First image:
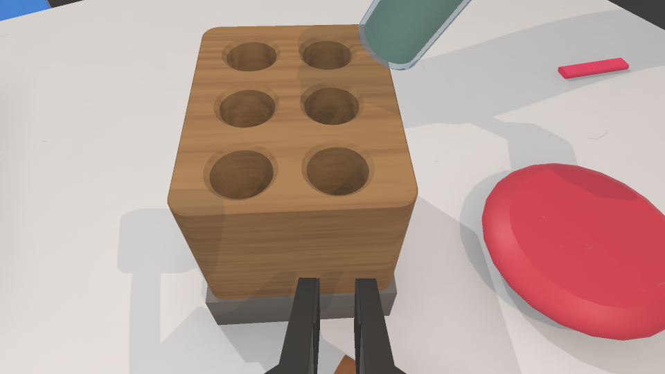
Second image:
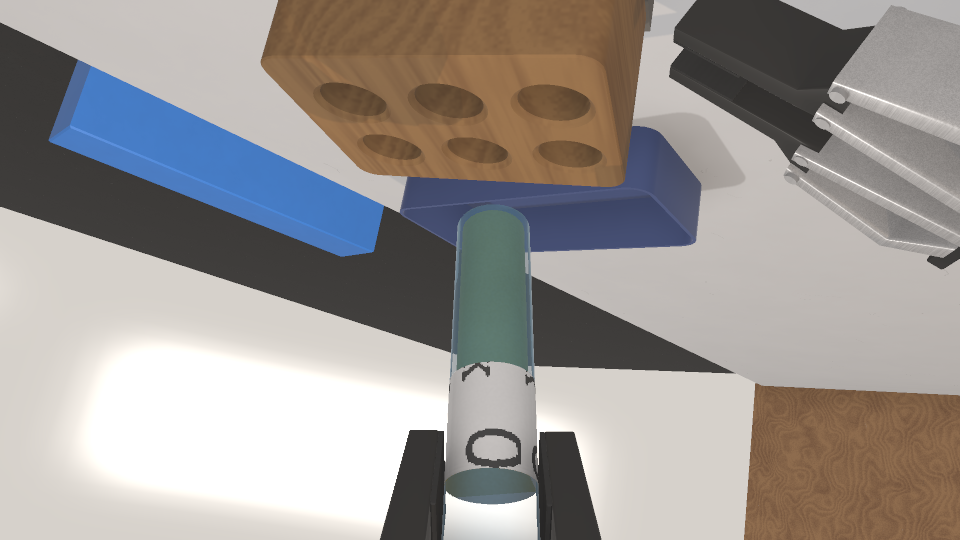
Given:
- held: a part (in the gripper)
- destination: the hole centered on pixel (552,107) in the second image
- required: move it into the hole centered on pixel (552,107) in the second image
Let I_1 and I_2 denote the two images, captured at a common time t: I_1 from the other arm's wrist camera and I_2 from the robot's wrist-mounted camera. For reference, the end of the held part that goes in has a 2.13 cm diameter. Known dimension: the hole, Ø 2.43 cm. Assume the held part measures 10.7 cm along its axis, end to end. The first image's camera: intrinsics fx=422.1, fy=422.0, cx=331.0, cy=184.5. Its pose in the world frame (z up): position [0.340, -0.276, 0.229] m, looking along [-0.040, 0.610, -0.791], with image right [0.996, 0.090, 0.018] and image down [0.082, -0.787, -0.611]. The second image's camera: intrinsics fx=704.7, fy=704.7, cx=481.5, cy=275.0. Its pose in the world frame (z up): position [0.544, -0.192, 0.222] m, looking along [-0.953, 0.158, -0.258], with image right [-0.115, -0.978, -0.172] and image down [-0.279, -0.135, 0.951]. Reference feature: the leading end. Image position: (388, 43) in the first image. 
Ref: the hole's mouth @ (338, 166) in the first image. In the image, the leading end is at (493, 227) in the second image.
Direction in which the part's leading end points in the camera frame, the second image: [0.02, -0.78, 0.62]

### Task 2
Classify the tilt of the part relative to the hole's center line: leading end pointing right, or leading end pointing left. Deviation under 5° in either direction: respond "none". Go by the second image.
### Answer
Left

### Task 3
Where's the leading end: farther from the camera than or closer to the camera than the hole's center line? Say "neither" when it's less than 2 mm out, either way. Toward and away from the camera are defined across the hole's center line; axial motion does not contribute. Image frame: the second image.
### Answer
Closer

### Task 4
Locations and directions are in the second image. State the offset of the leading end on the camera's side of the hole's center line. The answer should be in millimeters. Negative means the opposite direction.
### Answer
11.7
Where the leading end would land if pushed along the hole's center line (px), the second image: (519, 83)
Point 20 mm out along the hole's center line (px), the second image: (543, 163)
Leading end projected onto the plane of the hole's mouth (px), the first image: (373, 149)

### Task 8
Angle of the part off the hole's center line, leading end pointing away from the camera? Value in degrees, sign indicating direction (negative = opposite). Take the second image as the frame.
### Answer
23.6
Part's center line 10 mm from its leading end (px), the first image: (405, 19)

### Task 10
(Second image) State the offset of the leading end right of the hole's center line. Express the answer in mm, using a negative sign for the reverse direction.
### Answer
-11.9

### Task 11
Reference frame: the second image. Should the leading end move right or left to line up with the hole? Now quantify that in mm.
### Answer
Right, 11.9 mm
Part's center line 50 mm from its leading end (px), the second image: (492, 373)
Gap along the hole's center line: 48.3 mm
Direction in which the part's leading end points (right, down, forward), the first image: [-0.37, 0.38, 0.85]

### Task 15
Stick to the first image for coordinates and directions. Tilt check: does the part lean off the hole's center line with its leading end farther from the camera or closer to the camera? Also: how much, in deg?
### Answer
Farther, 11.3°

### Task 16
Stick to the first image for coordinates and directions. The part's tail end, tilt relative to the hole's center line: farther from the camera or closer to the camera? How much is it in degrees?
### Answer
Closer, 11.3°

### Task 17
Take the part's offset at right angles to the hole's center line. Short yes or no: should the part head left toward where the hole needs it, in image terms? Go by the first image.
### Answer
Yes
